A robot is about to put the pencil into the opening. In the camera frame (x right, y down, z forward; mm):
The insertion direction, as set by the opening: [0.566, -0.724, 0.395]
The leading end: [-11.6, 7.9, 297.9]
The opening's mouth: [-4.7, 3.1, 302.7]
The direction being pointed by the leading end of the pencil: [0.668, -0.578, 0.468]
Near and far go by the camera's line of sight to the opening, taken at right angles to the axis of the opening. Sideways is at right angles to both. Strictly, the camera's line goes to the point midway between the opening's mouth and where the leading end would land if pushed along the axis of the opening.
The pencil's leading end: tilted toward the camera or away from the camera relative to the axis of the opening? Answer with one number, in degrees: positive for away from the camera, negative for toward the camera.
5.0
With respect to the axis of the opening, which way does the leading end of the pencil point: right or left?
Right
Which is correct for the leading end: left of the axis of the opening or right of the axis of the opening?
Left
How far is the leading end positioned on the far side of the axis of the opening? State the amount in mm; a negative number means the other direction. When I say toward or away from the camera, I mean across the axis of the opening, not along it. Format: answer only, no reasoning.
-1
